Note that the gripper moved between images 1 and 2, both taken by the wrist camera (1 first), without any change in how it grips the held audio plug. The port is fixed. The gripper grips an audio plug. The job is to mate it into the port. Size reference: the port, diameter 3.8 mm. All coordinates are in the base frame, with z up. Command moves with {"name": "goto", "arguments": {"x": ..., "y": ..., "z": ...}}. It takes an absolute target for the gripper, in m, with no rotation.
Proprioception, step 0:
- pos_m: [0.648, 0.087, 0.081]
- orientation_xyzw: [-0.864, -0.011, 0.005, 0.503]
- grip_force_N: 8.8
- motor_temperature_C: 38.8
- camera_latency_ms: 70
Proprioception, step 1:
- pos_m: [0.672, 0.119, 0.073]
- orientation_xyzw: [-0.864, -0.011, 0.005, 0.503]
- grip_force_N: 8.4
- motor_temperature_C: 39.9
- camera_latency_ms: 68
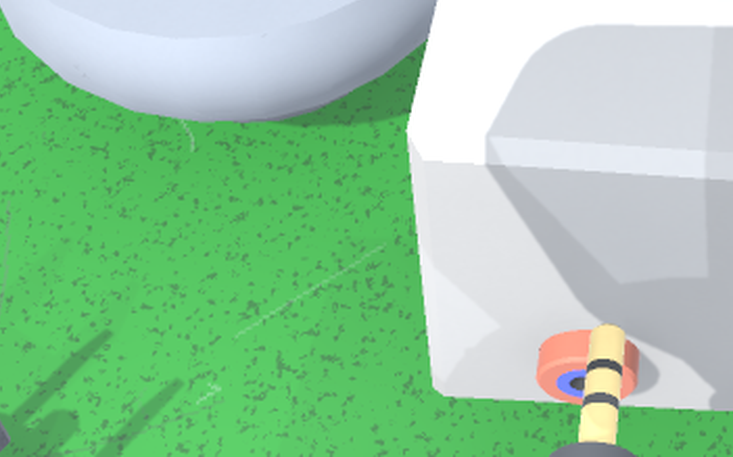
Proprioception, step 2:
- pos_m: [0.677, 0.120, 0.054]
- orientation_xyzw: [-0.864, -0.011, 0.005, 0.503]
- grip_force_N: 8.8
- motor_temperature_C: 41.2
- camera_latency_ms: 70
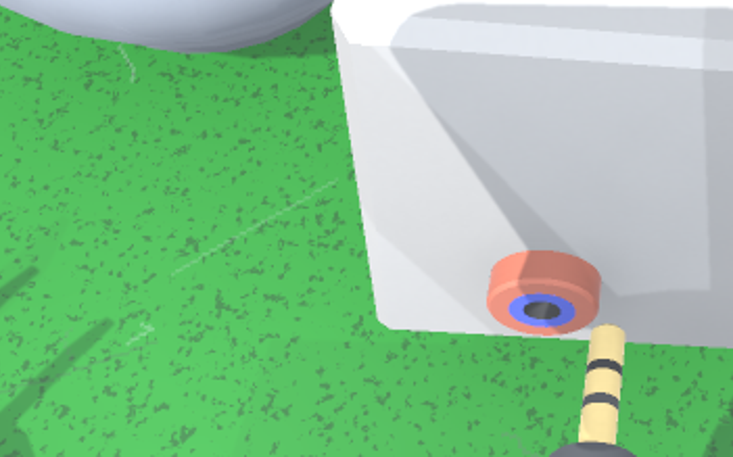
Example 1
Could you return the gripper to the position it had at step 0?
{"name": "goto", "arguments": {"x": 0.648, "y": 0.087, "z": 0.081}}
